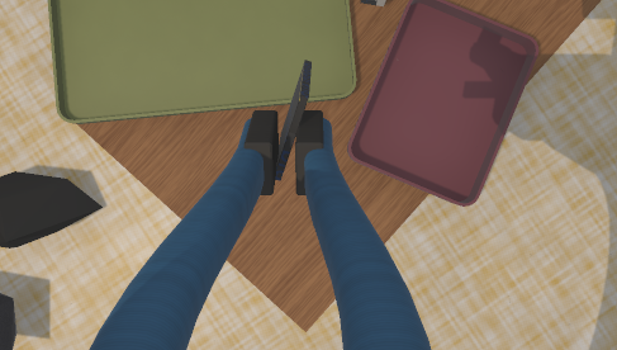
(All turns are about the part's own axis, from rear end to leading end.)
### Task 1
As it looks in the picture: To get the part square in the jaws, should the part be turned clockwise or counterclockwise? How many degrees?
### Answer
18° counterclockwise
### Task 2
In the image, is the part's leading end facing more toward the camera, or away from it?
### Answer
Away
